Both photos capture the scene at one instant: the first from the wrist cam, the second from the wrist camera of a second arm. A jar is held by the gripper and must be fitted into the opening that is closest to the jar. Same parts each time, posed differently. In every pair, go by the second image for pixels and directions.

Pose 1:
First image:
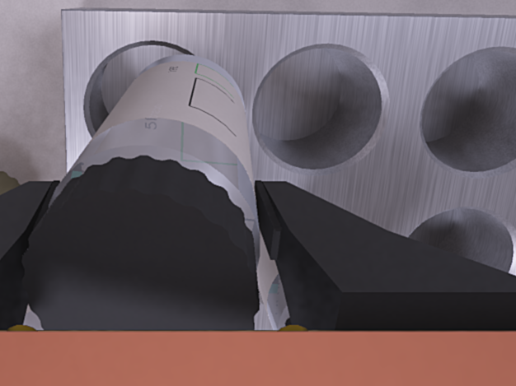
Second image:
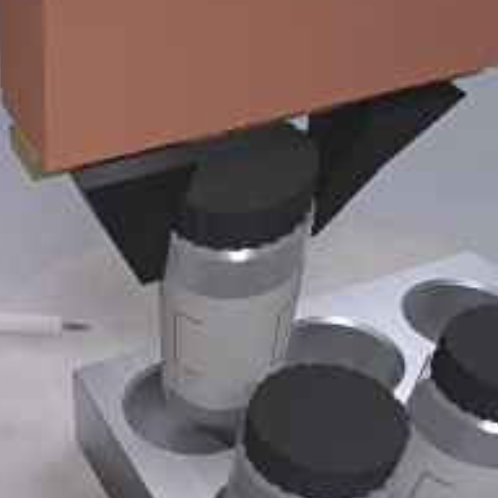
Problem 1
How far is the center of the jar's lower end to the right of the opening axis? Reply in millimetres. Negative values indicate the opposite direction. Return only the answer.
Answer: 10
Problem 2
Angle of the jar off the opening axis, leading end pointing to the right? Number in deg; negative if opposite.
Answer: 4
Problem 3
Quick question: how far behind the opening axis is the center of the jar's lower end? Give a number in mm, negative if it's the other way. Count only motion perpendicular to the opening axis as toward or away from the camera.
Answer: 8
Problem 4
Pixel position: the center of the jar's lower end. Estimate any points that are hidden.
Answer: (220, 381)
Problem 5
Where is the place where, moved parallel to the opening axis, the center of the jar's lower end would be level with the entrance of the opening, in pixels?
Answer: (218, 392)

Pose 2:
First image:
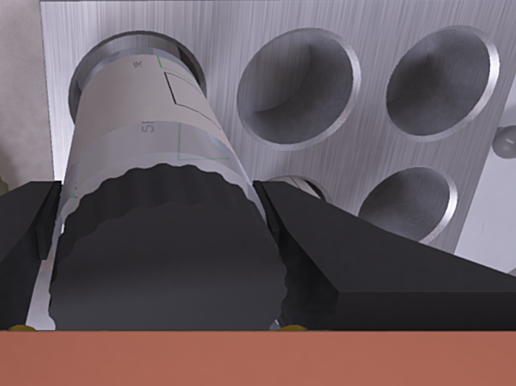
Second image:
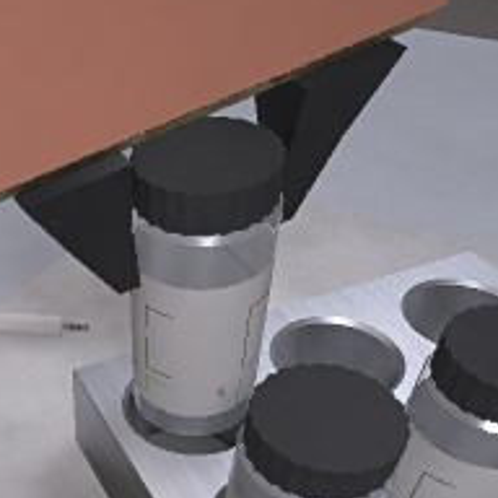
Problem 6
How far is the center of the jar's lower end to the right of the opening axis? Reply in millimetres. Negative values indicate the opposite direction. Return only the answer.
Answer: 0
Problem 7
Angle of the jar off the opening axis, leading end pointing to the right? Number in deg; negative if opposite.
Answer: 3
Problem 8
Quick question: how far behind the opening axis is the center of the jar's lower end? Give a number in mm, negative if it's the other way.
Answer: 0
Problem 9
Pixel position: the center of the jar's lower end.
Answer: (192, 395)
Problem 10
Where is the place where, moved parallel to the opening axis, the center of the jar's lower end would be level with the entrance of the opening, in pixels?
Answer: (191, 403)

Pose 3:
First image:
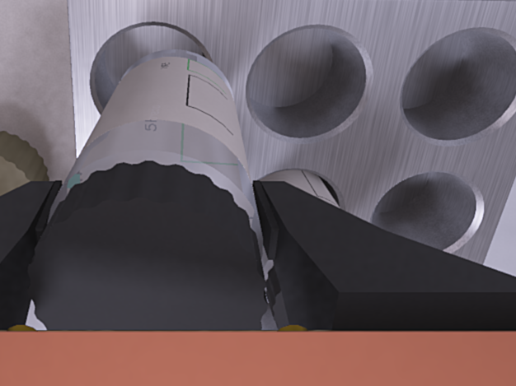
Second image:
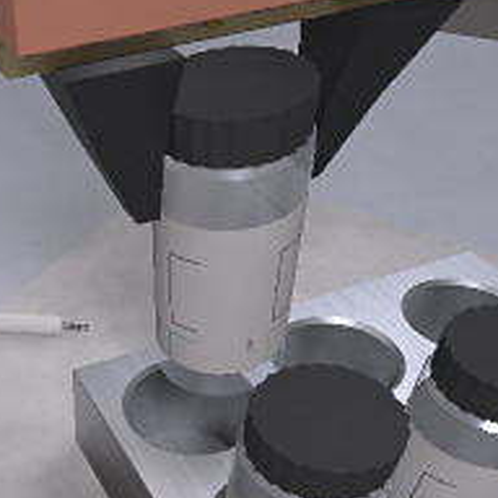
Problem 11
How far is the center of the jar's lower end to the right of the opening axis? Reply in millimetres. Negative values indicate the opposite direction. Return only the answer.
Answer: 7
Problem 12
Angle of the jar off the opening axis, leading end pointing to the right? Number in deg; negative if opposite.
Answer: 4
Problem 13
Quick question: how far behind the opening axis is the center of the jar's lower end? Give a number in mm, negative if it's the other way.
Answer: 4
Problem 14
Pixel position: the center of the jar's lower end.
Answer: (218, 355)
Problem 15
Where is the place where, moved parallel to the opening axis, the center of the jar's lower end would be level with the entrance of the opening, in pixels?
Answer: (211, 398)
